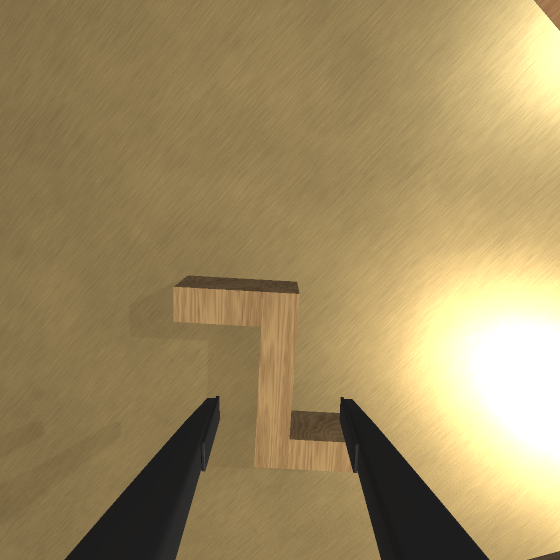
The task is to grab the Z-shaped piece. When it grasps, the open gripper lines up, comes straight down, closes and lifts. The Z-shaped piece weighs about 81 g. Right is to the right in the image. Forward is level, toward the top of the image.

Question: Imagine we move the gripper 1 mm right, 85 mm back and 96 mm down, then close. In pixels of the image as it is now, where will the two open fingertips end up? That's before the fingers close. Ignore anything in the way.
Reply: [248, 450] and [314, 450]

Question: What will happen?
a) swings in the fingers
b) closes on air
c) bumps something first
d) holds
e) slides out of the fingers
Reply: c
